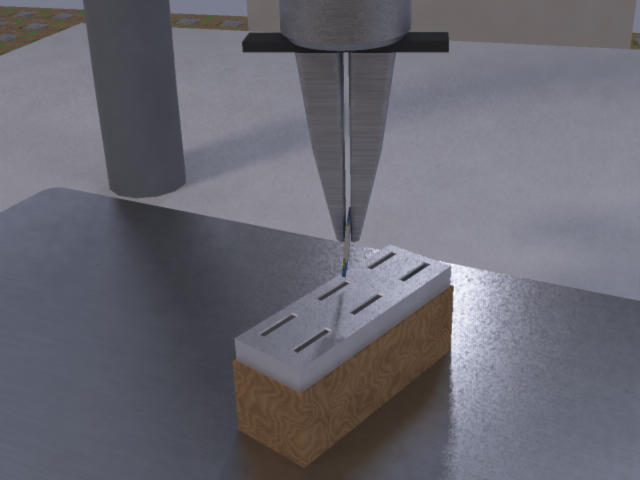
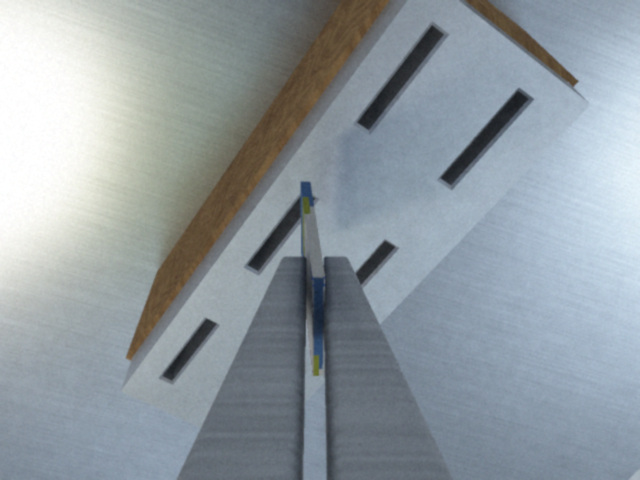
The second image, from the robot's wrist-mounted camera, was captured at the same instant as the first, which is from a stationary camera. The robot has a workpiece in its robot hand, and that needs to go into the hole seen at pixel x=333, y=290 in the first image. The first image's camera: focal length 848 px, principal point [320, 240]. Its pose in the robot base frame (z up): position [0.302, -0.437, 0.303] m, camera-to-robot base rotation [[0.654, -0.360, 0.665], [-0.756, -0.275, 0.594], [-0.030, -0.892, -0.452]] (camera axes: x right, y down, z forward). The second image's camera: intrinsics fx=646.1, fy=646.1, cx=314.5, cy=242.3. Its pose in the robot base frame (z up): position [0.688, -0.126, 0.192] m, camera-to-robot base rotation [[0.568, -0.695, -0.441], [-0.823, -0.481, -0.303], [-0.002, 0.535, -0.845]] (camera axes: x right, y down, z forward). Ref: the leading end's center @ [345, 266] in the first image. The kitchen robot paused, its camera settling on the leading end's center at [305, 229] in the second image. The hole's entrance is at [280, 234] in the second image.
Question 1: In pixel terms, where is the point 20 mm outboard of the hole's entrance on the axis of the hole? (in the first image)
[332, 259]
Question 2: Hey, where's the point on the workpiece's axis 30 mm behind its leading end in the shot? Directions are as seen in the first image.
[349, 220]
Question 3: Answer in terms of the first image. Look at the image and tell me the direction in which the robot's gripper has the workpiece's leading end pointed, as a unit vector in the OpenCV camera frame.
[-0.05, 0.86, 0.51]
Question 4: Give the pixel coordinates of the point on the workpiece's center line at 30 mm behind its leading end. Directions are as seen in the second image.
[317, 322]
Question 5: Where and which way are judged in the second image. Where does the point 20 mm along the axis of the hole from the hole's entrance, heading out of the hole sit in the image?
[275, 283]
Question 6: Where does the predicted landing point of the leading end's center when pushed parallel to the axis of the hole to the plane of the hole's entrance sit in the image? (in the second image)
[306, 204]
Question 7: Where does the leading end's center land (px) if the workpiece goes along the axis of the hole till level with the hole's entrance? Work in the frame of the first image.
[345, 283]
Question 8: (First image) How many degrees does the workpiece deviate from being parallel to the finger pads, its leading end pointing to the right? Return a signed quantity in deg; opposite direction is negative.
-4.7
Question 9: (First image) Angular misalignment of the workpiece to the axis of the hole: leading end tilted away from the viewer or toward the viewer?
away
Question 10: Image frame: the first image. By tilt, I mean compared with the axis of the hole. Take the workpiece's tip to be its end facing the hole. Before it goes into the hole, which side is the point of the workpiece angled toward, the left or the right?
It's angled toward the left.
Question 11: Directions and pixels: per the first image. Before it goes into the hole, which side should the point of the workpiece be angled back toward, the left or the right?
It should be angled back toward the right.
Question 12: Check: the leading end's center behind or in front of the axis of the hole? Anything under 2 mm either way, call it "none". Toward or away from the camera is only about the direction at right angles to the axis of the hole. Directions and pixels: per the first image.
behind
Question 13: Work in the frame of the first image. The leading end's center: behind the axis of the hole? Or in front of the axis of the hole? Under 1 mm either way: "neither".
behind
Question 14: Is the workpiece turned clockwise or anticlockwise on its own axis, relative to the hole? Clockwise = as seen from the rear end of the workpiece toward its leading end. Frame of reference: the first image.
anticlockwise
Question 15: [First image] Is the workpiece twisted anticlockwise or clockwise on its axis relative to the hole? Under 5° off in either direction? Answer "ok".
anticlockwise
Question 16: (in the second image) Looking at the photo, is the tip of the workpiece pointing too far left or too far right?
It's pointing too far left.
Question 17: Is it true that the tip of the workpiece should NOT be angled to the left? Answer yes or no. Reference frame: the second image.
yes
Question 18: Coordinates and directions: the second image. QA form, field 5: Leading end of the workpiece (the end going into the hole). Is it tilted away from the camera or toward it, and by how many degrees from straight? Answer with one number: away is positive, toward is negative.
-2.7°
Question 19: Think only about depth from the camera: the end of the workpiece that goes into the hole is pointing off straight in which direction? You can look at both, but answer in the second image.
Toward the camera
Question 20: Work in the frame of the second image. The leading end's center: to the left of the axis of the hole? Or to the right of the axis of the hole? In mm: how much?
right, 5.7 mm
